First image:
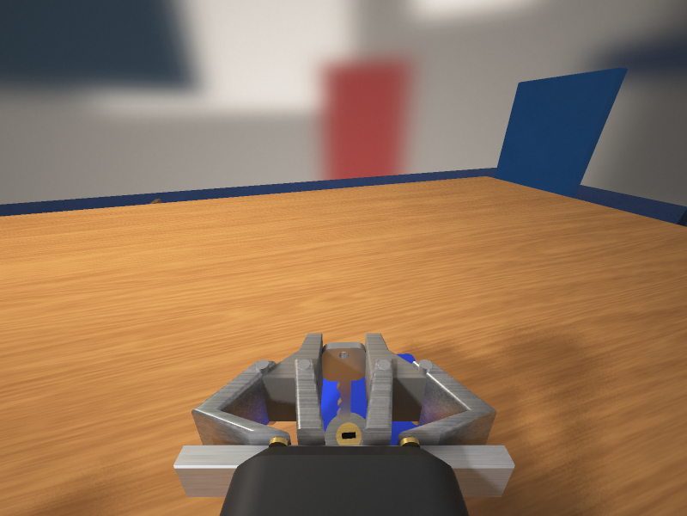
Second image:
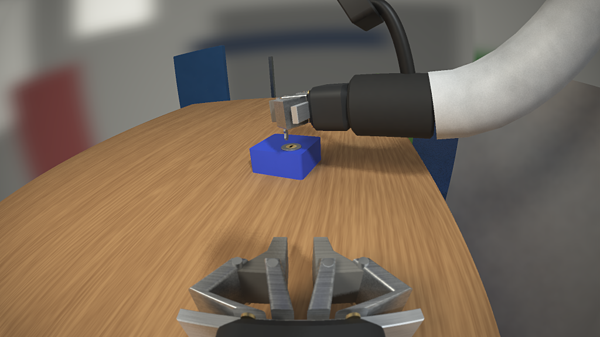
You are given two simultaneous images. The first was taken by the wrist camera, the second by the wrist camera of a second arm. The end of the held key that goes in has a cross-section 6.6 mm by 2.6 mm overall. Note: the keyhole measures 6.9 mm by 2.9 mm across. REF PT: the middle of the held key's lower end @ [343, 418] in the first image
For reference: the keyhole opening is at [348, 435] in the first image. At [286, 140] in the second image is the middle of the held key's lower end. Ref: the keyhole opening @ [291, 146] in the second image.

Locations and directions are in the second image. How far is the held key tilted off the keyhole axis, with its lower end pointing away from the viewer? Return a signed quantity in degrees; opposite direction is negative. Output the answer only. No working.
-3
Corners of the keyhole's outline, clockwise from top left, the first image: [341, 432], [355, 431], [356, 438], [342, 439]
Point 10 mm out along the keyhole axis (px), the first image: [348, 424]
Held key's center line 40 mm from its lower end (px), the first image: [343, 357]
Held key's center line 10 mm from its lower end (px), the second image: [285, 131]
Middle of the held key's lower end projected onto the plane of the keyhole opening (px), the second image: [287, 146]
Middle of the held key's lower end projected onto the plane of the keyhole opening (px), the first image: [343, 427]
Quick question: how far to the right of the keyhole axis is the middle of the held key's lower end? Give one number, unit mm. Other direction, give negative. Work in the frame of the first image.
-2.4
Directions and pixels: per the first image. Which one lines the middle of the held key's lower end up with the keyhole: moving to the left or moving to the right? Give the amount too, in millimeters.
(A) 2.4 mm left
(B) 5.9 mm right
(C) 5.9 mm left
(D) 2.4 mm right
D
